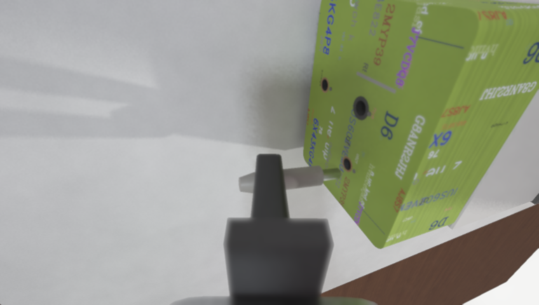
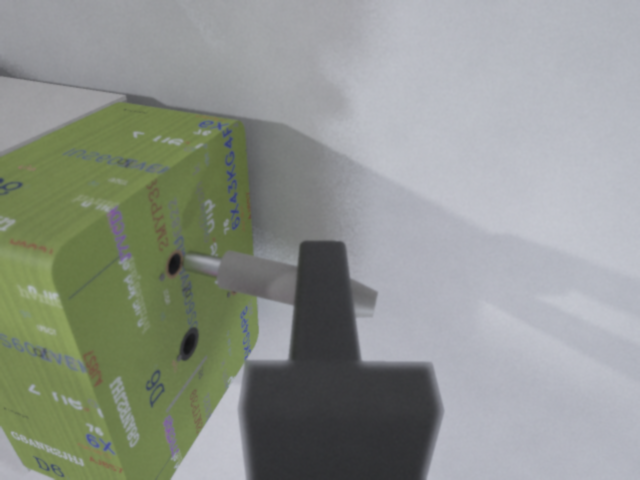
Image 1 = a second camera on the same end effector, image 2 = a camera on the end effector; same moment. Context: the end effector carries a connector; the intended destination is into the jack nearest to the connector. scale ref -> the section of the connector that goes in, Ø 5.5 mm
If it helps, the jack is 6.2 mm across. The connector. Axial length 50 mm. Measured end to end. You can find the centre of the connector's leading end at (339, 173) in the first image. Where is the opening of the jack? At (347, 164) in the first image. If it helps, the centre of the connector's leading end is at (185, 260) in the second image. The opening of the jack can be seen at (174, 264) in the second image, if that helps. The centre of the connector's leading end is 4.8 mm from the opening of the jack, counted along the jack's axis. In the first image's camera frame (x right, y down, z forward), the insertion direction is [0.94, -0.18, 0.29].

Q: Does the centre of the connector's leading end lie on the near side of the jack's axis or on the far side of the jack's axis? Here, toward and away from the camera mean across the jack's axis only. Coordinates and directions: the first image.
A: Far side
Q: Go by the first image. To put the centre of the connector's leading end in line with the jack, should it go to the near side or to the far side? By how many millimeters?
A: 1.5 mm to the near side
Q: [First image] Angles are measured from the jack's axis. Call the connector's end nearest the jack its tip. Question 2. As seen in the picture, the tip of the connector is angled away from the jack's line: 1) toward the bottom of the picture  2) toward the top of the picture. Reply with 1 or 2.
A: 1
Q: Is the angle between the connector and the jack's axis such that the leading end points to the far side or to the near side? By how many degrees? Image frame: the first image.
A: 1° to the near side
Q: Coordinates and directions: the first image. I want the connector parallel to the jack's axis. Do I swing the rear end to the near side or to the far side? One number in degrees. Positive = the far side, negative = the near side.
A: -1
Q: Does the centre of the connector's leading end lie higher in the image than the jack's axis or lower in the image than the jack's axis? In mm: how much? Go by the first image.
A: 3.4 mm lower
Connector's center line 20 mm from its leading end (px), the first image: (301, 177)
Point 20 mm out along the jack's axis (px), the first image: (311, 172)
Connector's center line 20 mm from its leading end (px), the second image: (258, 277)
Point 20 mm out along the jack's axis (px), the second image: (241, 281)
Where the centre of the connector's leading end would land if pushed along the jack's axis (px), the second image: (169, 256)
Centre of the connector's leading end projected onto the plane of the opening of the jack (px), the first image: (347, 171)
